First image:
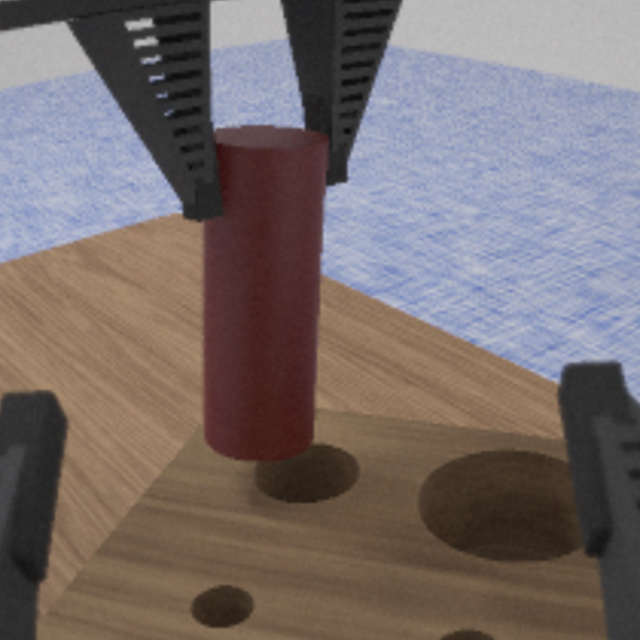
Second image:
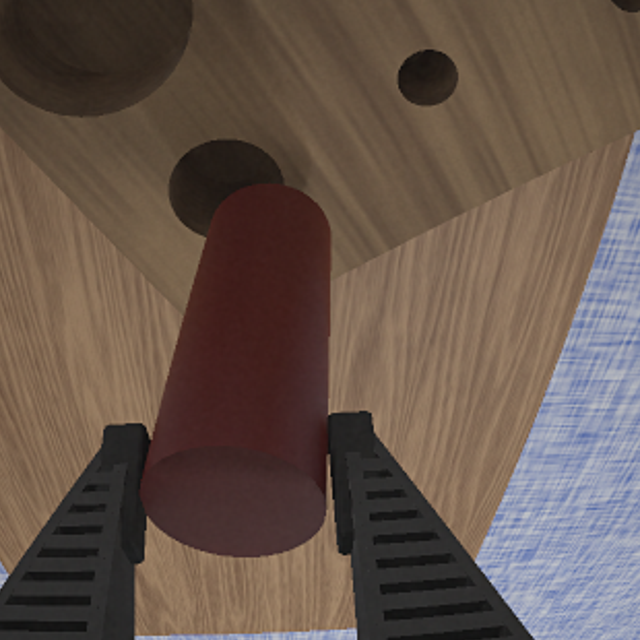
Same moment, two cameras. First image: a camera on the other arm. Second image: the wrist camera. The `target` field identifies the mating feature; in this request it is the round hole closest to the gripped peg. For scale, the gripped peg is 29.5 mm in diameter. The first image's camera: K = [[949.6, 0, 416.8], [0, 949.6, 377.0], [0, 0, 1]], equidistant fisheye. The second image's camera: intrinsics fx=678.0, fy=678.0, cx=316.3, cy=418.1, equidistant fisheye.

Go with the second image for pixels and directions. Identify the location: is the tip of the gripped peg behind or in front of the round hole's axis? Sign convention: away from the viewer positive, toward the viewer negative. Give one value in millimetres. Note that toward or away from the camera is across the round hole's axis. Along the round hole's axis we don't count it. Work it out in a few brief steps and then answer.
The second image: tip at [270, 237], round hole at [226, 191]
The first image: tip at [258, 434], round hole at [306, 471]
Let g be the gap along the axis, d the offset away from the second image's camera, and s the offset to the right in the second image
s ≈ 10.9 mm
In the second image it looks 10.5 mm out along the axis: 0.47 g + 0.88 d - 0.06 s = 10.5
In the first image it looks 10.8 mm out along the axis: 0.83 g + 0.47 d - 0.31 s = 10.8
Solving: g = 14.2 mm, d = 5.1 mm
Answer: 5.1

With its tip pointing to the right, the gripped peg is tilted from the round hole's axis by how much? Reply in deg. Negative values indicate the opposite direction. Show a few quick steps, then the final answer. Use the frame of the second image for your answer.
Tip at [270, 237]
50 mm back along its center line: [249, 377]
If it were straight, that would be at [278, 379]
The difference has a component of 28.6 px to the left
At about 5.38 px/mm, that's 28.6 / 5.38 = 5.3 mm
Its rear end leans asin(5.3 / 50) = 6° that way, so its tip points to the right
Answer: 6
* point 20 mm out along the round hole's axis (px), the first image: [301, 409]
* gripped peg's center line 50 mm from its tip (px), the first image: [262, 254]
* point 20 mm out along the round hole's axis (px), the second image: [224, 232]
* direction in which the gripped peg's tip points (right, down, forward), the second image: [0.02, -0.73, 0.69]
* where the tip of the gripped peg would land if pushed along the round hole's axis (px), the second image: [268, 208]
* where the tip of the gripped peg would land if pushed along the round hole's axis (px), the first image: [263, 478]

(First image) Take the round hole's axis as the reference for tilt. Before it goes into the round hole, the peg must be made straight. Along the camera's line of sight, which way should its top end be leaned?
Toward the camera
